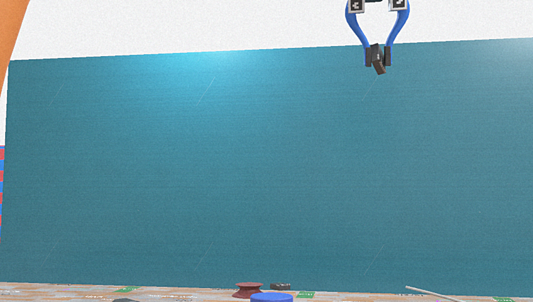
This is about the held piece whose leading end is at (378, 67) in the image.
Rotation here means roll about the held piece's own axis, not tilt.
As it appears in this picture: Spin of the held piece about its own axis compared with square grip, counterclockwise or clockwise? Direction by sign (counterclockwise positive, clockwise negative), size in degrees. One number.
20.0
